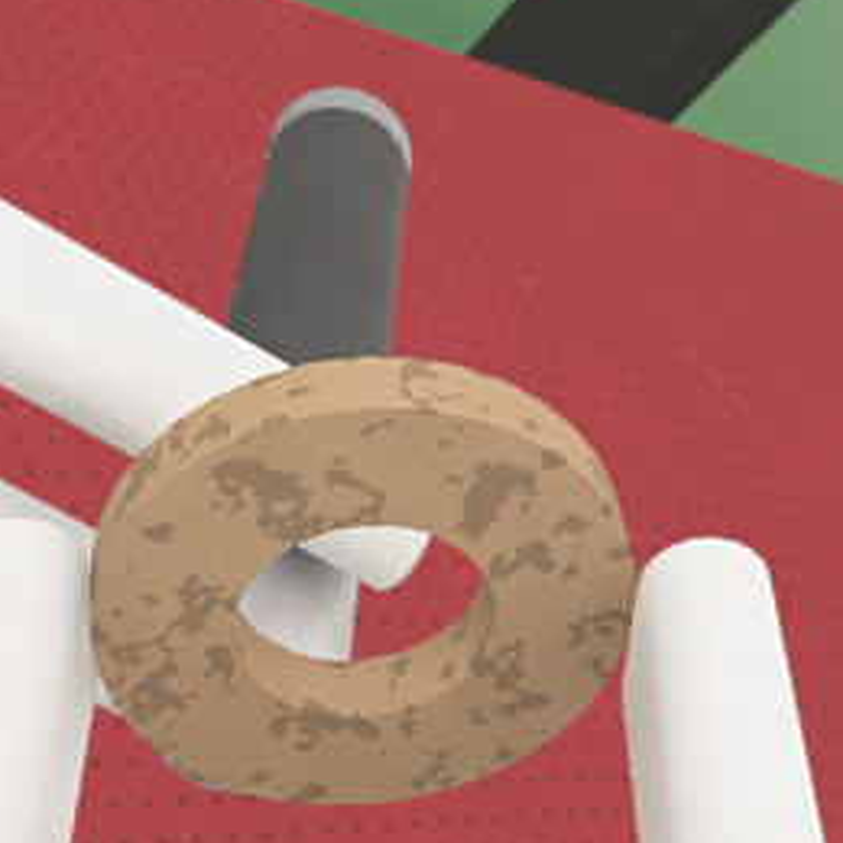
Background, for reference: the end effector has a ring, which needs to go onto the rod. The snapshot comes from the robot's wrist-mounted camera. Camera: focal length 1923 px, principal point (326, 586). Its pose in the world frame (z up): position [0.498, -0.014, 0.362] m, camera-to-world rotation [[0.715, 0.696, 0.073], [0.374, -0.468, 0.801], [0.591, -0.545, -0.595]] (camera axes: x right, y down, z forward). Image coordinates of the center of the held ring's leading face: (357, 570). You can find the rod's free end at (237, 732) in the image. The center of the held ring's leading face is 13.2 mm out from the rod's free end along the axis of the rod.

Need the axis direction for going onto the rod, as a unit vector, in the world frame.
[-0.29, 0.95, -0.12]

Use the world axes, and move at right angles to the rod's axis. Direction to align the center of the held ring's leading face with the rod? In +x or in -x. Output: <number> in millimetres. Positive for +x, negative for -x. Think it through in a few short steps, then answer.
Move right ≈ -7.8 mm, along [0.81, 0.31, 0.50]
Move away from the camera ≈ 28.8 mm, along [0.51, 0.05, -0.86]
x: -7.8 × 0.81 + 28.8 × 0.51 = 8.4 mm
Answer: 8.4

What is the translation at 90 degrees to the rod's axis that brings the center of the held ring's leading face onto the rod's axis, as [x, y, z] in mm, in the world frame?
[8.4, -1.1, -28.6]

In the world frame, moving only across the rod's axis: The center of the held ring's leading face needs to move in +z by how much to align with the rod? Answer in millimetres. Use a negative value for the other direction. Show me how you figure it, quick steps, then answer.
Move right ≈ -7.8 mm, along [0.81, 0.31, 0.50]
Move away from the camera ≈ 28.8 mm, along [0.51, 0.05, -0.86]
z: -7.8 × 0.5 + 28.8 × -0.86 = -28.7 mm
Answer: -28.7

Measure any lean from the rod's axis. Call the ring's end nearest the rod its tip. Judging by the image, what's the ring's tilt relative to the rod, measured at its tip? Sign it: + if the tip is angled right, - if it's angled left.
-10°

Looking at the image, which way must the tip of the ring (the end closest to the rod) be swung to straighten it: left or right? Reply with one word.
right

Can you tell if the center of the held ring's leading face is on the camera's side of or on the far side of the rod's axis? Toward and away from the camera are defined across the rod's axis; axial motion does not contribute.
camera's side

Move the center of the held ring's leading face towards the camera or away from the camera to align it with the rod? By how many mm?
28.8 mm away

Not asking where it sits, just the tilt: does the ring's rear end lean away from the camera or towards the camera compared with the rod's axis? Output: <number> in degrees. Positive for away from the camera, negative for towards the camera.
6

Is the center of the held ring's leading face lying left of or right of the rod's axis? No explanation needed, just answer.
right

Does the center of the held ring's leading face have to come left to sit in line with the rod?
yes
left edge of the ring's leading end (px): (91, 561)
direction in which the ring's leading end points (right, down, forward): [-0.08, -0.68, 0.73]
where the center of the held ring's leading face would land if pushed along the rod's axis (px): (368, 476)
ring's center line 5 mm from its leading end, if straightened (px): (353, 609)
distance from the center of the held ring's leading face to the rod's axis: 29.8 mm
